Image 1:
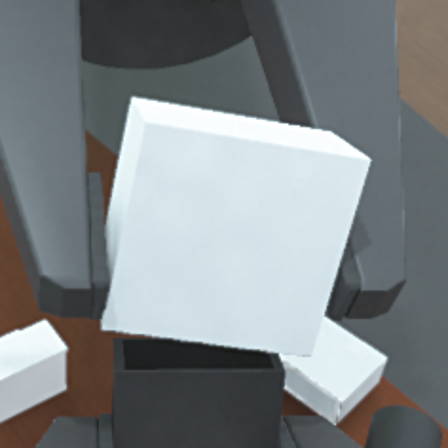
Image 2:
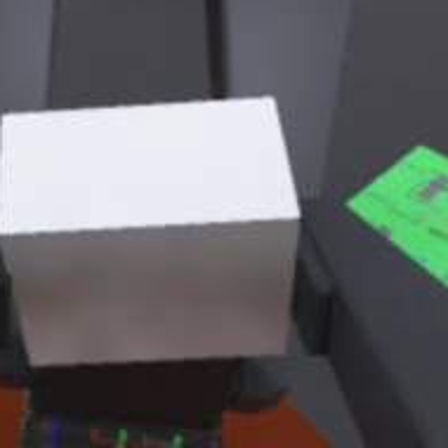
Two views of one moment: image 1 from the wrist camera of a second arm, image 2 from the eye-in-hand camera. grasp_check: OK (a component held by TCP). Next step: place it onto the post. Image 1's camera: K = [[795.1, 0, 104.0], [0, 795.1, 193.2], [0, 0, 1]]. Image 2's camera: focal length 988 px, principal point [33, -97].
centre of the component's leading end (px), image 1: [197, 320]
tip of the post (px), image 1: [196, 354]
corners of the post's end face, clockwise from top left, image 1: [112, 338], [272, 338], [285, 371], [114, 371]
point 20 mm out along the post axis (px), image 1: [204, 219]
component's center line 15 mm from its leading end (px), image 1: [223, 218]
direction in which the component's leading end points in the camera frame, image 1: [-0.19, 0.94, 0.30]
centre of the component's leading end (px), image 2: [151, 302]
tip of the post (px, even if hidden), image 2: [147, 306]
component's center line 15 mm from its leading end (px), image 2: [146, 231]
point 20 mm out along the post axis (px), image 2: [173, 206]
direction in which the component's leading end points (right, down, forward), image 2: [0.11, 0.76, 0.64]
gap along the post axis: 4.2 mm
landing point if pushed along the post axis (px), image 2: [146, 321]
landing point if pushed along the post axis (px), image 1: [196, 346]

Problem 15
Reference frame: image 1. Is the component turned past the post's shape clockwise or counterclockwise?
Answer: counterclockwise

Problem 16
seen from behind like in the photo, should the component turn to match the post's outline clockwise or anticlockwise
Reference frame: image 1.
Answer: clockwise

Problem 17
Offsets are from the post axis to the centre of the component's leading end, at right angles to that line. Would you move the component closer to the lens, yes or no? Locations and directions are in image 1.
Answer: Yes

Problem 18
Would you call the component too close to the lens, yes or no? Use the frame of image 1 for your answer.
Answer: No

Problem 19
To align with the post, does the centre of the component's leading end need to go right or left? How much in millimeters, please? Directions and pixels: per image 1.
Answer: right, 0.1 mm

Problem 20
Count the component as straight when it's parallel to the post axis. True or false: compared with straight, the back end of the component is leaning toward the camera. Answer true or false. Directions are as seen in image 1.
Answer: false

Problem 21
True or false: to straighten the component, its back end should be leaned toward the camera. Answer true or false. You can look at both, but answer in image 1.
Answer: true

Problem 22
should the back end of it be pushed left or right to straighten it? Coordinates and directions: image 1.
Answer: left

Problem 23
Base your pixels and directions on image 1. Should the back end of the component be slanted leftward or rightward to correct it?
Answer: It should be slanted leftward.
